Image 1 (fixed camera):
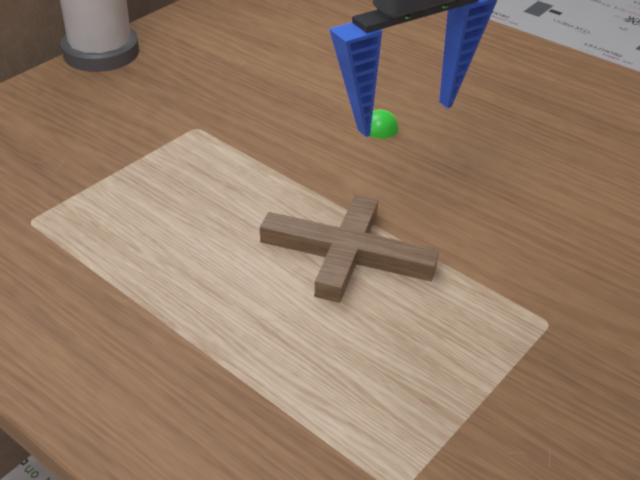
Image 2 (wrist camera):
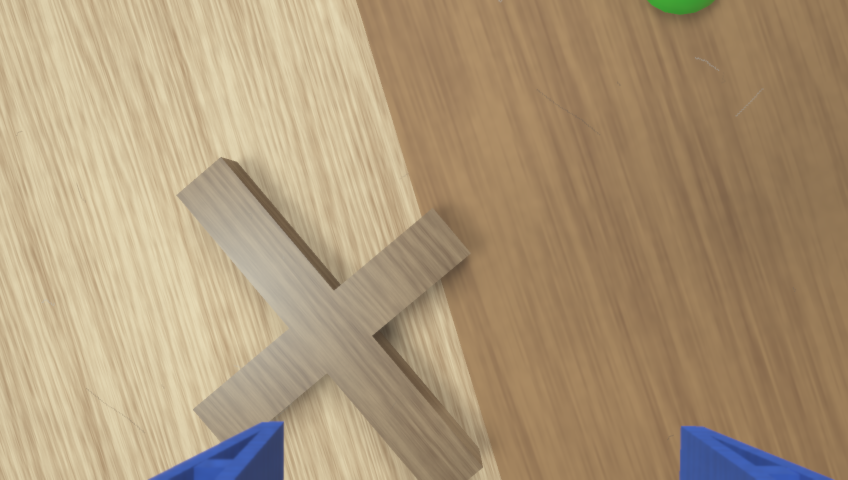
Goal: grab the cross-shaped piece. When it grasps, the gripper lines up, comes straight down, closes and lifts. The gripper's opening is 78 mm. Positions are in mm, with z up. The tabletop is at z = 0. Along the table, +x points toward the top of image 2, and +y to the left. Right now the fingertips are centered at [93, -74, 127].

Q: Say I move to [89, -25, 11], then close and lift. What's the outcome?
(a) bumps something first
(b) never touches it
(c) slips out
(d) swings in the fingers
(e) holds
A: e
